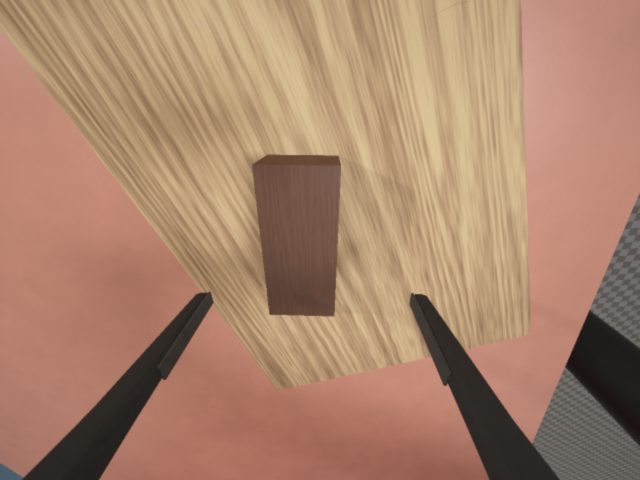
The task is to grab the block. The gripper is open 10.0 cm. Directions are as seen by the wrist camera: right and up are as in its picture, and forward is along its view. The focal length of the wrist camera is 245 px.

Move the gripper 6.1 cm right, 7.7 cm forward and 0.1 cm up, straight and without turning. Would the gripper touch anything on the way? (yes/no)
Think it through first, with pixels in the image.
Path of the gripper's tip: (309, 297) to (387, 274)
Height above the table: 6.5 cm to -0.6 cm
After 4.2 cm, a finger hits the block at (274, 288).
Answer: yes

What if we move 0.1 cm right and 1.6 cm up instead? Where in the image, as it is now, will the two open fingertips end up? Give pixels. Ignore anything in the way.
(213, 264) and (411, 265)

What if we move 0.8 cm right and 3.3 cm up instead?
(228, 232) and (426, 231)

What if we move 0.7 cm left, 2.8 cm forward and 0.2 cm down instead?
(221, 288) and (381, 289)

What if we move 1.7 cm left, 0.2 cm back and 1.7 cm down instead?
(177, 331) and (376, 334)
